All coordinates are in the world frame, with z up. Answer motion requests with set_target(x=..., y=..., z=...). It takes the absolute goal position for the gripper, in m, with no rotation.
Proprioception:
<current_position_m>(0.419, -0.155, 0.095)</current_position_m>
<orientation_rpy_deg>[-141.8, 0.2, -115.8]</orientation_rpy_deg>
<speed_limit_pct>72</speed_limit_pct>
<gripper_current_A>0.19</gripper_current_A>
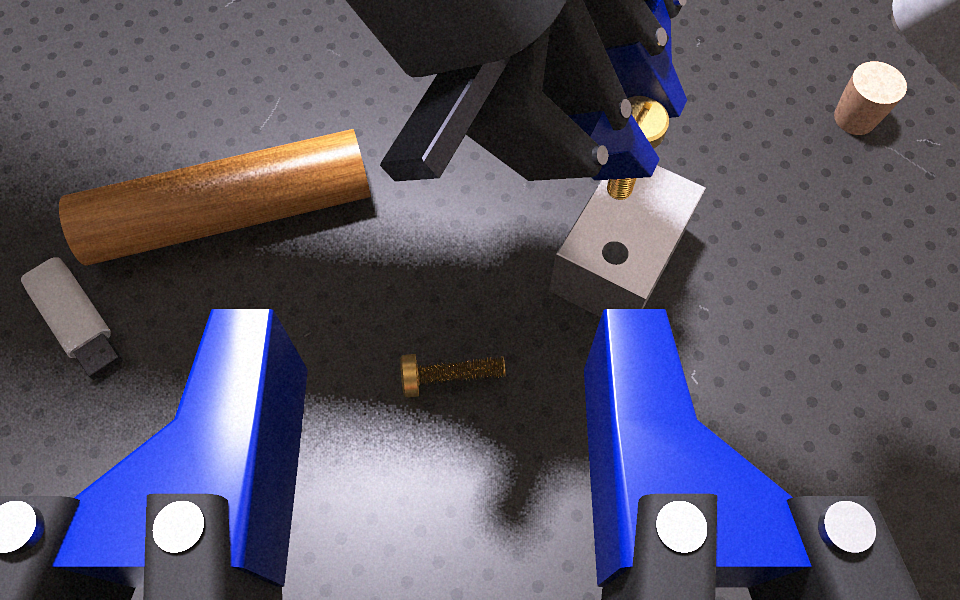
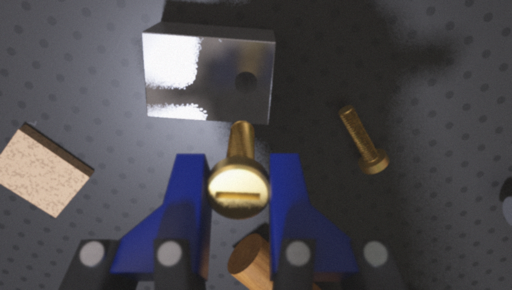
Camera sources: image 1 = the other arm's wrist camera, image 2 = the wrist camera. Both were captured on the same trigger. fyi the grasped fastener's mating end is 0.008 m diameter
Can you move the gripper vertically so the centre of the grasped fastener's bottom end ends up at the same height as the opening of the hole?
set_target(x=0.419, y=-0.155, z=0.058)

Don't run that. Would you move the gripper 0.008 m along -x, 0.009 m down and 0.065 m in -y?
set_target(x=0.411, y=-0.220, z=0.086)
